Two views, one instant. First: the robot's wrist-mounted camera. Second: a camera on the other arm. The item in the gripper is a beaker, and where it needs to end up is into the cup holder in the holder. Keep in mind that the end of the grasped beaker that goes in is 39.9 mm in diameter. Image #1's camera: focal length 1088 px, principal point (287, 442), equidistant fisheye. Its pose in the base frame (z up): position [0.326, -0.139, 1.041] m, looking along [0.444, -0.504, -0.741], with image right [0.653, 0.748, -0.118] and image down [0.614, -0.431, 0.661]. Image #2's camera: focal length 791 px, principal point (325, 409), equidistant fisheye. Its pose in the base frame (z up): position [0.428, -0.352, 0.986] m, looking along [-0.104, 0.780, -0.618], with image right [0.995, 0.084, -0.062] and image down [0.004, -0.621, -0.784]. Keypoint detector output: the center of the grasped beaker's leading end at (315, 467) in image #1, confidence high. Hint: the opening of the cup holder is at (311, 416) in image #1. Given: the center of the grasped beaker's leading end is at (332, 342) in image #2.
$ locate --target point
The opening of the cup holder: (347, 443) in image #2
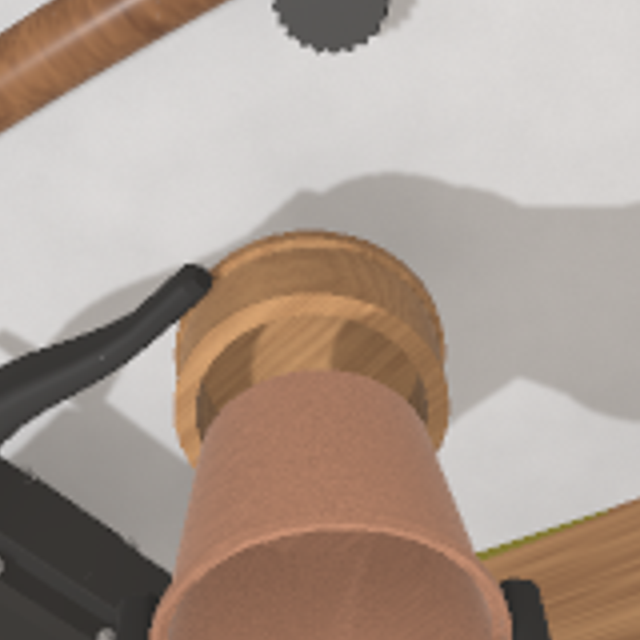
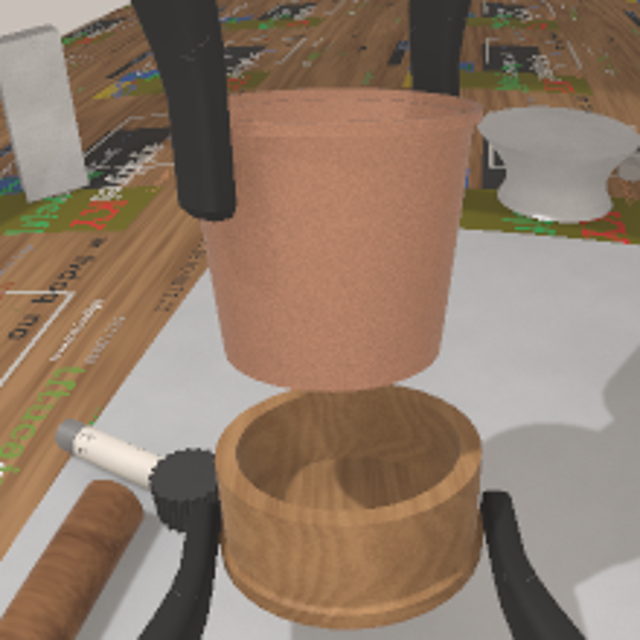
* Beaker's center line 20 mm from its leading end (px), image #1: (322, 546)
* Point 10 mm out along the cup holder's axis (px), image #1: (312, 447)
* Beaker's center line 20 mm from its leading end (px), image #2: (330, 238)
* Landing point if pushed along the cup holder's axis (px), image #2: (336, 436)
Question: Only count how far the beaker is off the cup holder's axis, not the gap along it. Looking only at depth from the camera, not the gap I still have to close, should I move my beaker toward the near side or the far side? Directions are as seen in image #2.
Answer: Toward the near side.
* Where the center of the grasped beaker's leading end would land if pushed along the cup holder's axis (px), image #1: (313, 401)
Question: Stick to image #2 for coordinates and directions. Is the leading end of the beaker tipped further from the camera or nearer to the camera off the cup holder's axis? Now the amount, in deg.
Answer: 0.9° nearer
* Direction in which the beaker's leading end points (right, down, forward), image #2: [0.02, 0.88, 0.48]
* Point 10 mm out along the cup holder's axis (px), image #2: (346, 398)
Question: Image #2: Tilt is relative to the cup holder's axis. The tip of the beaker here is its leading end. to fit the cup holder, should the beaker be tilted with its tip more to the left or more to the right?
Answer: right
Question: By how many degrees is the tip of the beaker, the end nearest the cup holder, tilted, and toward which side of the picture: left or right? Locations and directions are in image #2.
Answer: 1.8° to the left
